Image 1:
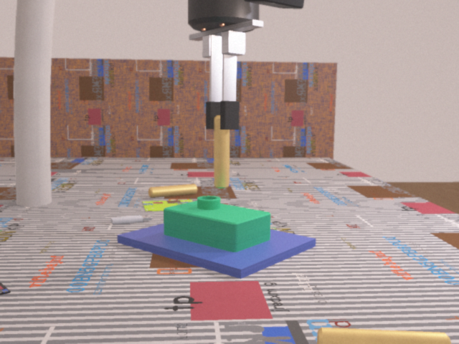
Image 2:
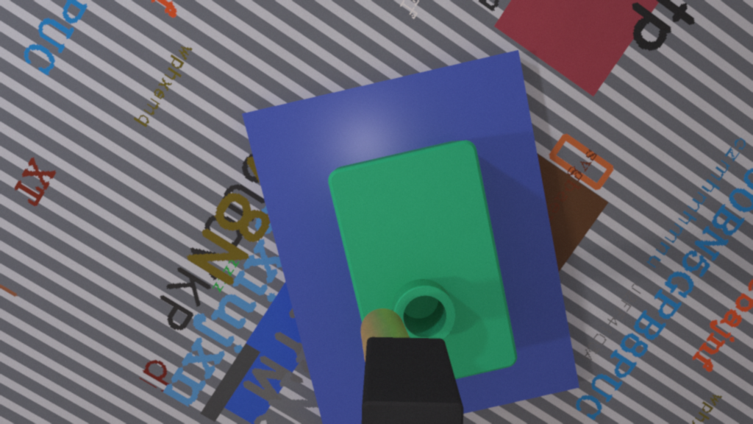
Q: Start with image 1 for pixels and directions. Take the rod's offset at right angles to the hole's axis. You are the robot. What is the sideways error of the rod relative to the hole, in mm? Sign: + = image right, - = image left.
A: +14 mm
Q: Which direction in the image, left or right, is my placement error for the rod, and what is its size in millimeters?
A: Right, 14 mm
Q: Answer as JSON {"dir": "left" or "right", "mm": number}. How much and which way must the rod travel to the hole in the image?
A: {"dir": "left", "mm": 14}
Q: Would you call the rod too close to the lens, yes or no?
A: No
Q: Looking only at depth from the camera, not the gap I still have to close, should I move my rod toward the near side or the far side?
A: Toward the near side.
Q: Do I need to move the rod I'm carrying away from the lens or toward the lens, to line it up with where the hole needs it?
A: I need to move it toward the lens.
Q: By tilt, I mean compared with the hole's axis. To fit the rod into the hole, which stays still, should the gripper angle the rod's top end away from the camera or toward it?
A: Angle the top end 5 degrees away from the camera.
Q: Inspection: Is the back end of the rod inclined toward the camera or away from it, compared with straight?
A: The back end is inclined 5° toward the camera.
